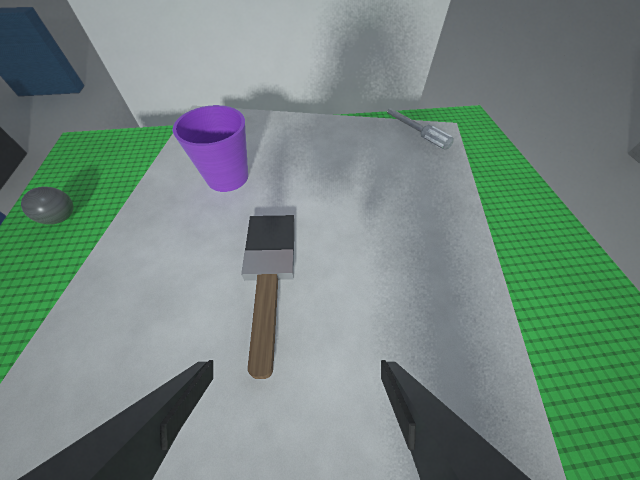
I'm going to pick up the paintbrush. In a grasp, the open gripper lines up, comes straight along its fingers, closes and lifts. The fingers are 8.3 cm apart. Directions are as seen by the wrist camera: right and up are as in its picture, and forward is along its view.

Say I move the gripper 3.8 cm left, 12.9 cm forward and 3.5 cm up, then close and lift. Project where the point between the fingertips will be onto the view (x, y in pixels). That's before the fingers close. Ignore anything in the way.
(268, 270)

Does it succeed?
Yes.
